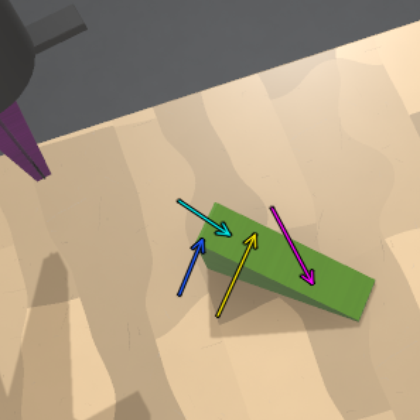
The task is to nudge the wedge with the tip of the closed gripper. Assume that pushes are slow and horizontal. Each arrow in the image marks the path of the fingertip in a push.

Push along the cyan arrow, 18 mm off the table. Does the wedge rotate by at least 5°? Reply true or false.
false
